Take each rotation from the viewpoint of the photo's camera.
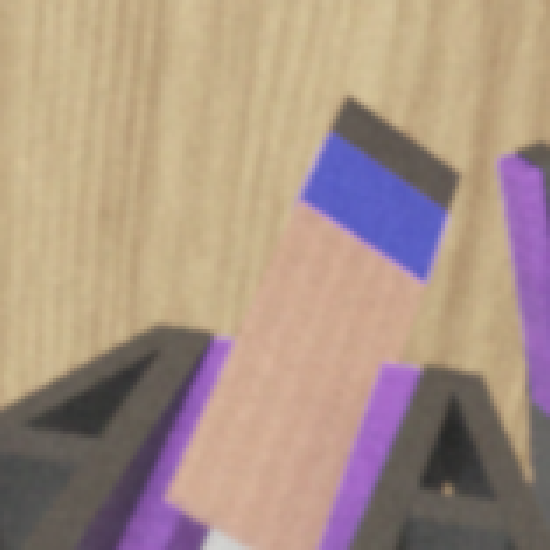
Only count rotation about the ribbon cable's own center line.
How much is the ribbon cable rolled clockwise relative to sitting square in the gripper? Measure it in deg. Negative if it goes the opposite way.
31
